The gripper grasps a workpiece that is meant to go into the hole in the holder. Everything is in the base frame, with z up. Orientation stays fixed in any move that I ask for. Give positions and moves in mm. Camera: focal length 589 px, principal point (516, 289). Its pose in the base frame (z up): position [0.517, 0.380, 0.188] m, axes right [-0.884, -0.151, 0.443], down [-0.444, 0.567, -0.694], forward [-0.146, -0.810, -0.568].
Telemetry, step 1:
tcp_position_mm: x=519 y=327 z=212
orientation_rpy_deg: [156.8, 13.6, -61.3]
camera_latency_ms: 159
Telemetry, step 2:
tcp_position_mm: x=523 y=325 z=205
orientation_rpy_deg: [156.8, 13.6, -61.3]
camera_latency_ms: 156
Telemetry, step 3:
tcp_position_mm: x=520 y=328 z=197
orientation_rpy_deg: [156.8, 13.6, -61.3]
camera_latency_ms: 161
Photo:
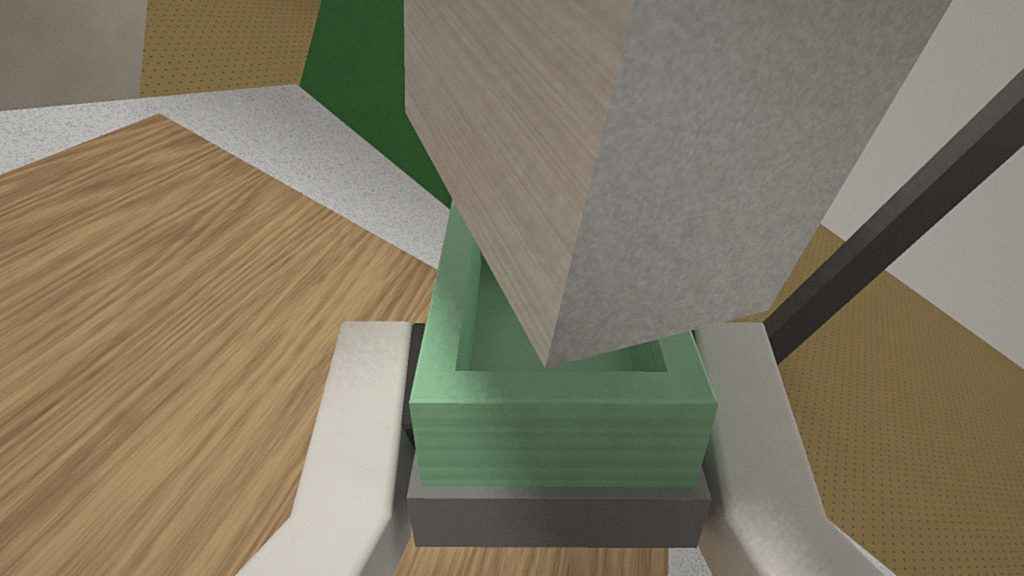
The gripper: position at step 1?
x=519 y=327 z=212
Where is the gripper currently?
x=520 y=328 z=197
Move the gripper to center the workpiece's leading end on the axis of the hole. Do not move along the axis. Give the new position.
x=521 y=317 z=196
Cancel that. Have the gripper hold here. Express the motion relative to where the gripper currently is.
x=0 y=0 z=0
